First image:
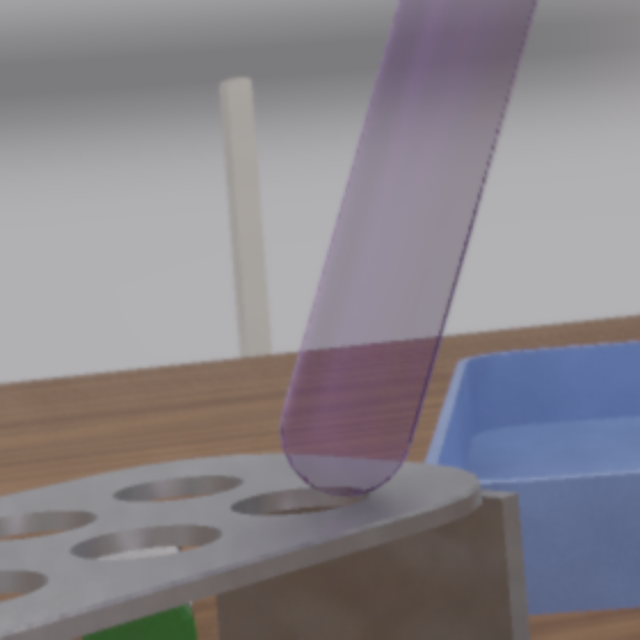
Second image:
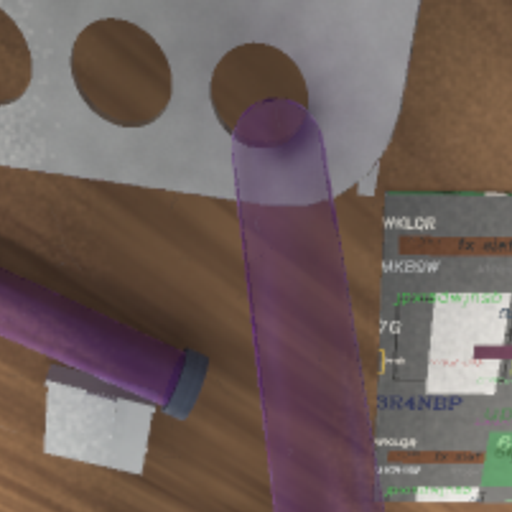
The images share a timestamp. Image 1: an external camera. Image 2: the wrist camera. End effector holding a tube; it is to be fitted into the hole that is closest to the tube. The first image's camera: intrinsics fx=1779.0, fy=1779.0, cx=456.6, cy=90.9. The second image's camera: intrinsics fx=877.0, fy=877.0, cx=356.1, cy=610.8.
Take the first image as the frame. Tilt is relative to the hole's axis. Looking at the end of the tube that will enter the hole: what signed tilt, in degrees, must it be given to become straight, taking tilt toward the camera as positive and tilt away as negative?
6°
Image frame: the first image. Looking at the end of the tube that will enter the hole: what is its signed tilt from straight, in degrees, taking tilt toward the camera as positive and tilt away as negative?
-6°
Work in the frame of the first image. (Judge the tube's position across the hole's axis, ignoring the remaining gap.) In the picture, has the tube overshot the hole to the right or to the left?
It has overshot to the right.
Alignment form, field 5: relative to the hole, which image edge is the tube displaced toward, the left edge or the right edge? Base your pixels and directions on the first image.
Right edge
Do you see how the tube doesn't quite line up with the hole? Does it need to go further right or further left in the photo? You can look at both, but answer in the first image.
It needs to go further left.
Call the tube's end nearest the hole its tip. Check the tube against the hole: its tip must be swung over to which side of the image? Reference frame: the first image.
Right
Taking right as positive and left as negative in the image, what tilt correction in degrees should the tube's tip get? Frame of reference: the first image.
20°
